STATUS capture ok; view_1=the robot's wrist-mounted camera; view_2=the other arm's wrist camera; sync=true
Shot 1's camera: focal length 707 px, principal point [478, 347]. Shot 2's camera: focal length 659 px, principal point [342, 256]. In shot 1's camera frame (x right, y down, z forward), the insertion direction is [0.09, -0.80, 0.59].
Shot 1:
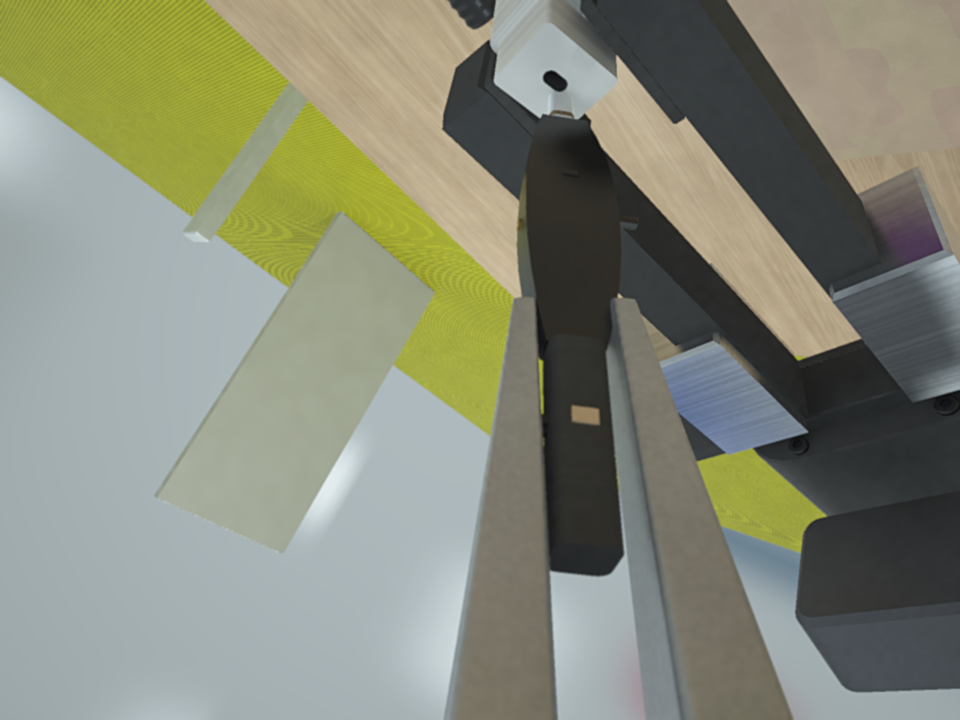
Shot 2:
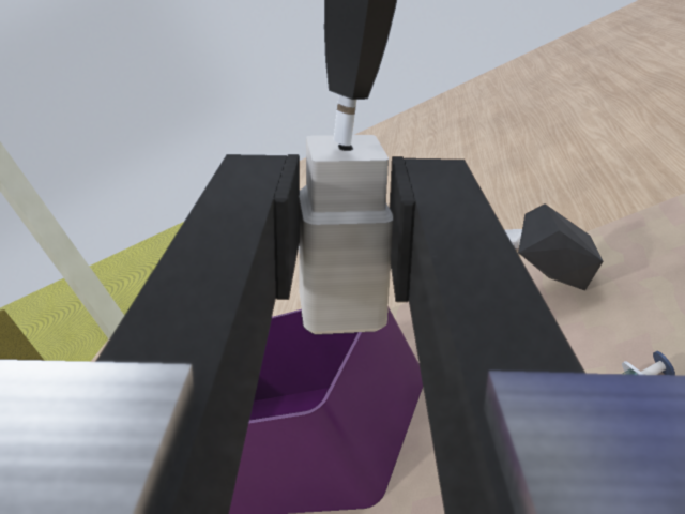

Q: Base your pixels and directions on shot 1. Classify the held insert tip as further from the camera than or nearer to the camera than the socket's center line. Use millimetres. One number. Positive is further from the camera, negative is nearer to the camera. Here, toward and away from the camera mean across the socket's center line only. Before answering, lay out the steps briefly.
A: Shot 1: tip at [560, 98], socket at [555, 81]
Shot 2: tip at [342, 142], socket at [345, 147]
Let g be the gap along the axis, d the offset away from shot 1's camera, and s the offset to the right in shot 1
s ≈ 0.9 mm
In shot 1 it looks 2.5 mm out along the axis: 0.55 g + 0.84 d - 0.01 s = 2.5
In shot 2 it looks 0.8 mm out along the axis: 0.95 g - 0.22 d - 0.2 s = 0.8
Solving: g = 1.5 mm, d = 2.0 mm
Answer: +2.0

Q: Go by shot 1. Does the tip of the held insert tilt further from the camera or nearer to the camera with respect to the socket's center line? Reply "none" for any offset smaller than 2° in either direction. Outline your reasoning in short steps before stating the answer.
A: If it were straight, the held insert would be seen about 34° from end-on
It's seen about 29° from end-on
Its rear end leans 34 - 29 = 5° nearer to the camera, so its tip points further from the camera
Answer: Further

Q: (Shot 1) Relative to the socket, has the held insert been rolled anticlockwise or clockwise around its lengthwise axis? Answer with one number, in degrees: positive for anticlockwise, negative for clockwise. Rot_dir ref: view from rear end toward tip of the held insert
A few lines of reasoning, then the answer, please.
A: Across its tip, its midline runs from [548, 96] to [572, 100]
Matched to the socket, that would run from [551, 91] to [569, 105]
So it's rolled about 30° anticlockwise
Answer: +30

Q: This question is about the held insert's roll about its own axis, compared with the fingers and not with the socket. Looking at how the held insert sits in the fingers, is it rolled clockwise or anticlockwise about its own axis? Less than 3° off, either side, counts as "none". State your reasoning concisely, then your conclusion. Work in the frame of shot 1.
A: Across its tip, its midline runs from [548, 96] to [572, 100]
Square in the fingers, that would run from [548, 98] to [572, 98]
So it's rolled about 8° clockwise
Answer: Clockwise

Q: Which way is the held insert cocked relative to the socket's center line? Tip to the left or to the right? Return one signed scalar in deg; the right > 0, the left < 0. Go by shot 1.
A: -3

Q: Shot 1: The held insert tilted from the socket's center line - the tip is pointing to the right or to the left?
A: Left

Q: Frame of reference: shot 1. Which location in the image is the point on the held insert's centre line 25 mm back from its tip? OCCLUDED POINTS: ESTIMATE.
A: [565, 196]

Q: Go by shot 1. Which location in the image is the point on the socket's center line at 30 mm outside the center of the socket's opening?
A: [548, 216]

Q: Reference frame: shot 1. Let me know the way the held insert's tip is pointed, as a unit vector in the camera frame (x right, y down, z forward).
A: [0.05, -0.75, 0.66]

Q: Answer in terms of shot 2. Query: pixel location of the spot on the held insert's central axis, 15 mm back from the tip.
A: [353, 53]

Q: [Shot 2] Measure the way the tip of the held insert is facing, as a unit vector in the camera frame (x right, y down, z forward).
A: [-0.12, 0.90, 0.42]

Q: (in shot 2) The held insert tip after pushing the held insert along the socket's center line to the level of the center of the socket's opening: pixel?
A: [342, 150]

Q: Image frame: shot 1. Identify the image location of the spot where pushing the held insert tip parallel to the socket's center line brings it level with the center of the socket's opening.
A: [560, 92]

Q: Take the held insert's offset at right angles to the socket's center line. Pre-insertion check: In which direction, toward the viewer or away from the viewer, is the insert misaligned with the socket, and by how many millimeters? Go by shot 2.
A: Toward the viewer, 2.1 mm
